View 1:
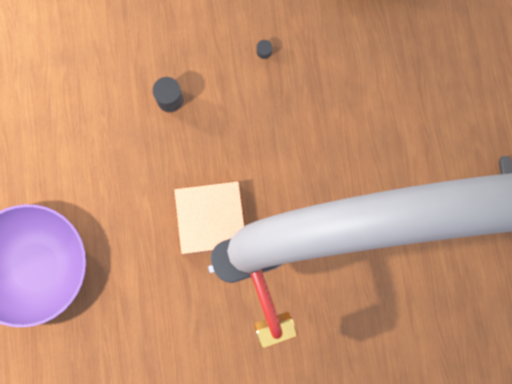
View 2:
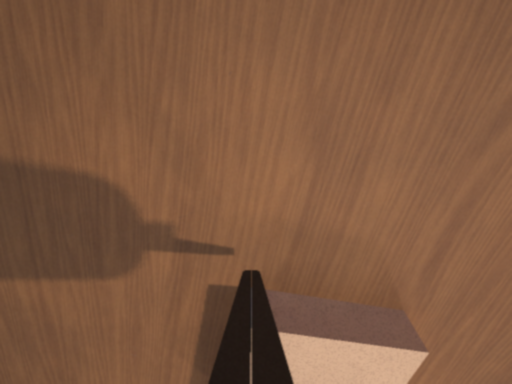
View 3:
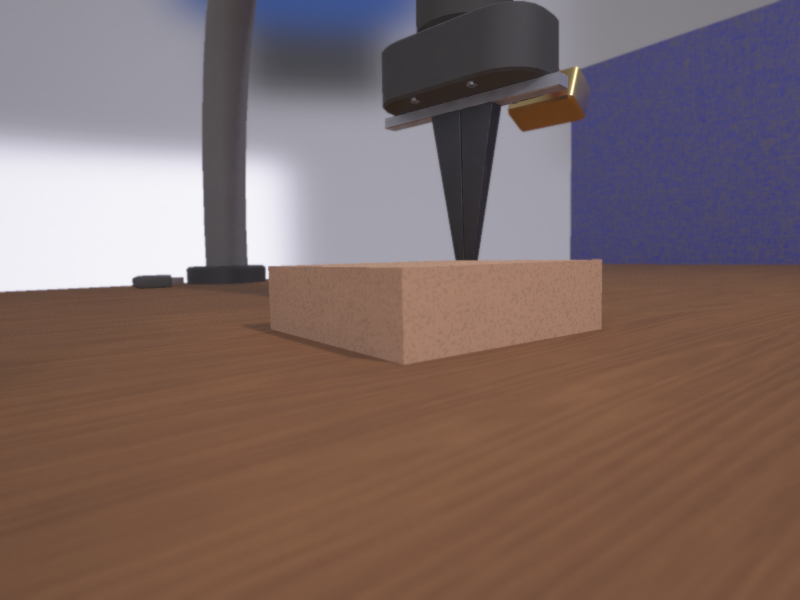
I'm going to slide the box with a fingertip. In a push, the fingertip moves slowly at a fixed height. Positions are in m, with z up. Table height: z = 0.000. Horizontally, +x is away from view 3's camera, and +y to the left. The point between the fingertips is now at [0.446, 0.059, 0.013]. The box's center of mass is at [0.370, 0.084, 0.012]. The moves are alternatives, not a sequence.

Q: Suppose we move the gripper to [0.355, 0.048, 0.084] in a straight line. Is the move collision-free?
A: Yes

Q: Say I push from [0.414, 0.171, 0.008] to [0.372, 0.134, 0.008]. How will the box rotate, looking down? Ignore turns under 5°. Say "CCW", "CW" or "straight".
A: CCW

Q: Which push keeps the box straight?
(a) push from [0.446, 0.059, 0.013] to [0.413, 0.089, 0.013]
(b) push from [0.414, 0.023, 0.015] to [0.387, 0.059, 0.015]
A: (b)

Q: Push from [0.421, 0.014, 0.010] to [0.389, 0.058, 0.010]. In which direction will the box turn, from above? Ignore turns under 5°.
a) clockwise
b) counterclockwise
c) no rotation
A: c

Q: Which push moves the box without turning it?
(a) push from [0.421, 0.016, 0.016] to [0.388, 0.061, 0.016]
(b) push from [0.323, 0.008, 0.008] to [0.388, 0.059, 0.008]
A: (a)

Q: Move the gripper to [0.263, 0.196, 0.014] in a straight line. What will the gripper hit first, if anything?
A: The box

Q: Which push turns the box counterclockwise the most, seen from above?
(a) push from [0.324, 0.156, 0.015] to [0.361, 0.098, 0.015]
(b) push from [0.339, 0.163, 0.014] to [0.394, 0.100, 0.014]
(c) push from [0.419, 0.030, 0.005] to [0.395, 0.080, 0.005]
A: (c)

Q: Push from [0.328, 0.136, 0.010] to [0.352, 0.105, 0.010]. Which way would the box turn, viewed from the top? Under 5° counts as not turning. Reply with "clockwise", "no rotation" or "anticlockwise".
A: no rotation

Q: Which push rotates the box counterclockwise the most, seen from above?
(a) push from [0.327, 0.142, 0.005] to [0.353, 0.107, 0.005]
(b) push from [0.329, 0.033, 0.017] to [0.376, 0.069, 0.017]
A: (b)

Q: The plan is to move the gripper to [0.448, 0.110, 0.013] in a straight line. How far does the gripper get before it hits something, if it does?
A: All the way

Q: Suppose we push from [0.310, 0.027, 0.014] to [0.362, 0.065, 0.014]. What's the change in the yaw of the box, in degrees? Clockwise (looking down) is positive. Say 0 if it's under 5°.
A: -10
